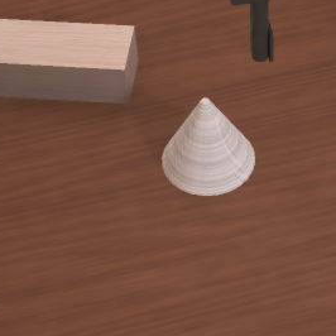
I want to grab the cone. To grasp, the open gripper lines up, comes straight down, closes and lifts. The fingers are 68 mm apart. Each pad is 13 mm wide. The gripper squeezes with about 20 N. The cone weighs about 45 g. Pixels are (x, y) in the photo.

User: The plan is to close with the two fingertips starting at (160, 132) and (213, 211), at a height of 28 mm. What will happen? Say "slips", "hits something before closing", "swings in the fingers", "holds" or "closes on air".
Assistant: closes on air
